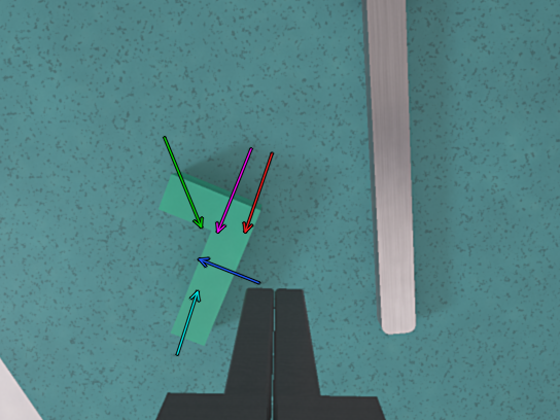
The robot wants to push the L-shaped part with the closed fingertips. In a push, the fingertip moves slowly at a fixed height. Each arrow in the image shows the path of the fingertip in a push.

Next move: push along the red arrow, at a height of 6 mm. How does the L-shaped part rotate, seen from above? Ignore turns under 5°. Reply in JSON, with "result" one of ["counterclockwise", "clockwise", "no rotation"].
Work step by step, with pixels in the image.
The push goes from (272, 153) to (245, 231).
In the image, it goes mostly down.
The center of mass is at (211, 250).
The push's line passes right of the center of mass.
Pushing down, right of the center of mass, turns it clockwise.
Answer: {"result": "clockwise"}
